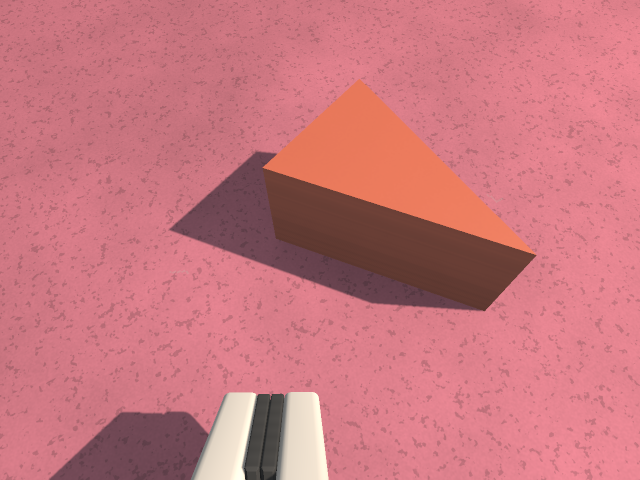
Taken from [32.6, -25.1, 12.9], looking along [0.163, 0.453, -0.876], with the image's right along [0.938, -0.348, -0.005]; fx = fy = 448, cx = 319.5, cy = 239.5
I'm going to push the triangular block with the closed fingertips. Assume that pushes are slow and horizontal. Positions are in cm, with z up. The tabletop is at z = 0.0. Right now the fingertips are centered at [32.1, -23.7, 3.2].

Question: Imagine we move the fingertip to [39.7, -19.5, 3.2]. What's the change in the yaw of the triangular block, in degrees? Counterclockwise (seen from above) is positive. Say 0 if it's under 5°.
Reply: 50

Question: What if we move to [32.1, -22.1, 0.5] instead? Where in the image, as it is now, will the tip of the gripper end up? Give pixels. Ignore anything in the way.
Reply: [265, 375]

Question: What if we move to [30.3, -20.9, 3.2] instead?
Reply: [157, 329]

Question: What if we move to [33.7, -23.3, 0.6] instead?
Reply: [338, 398]
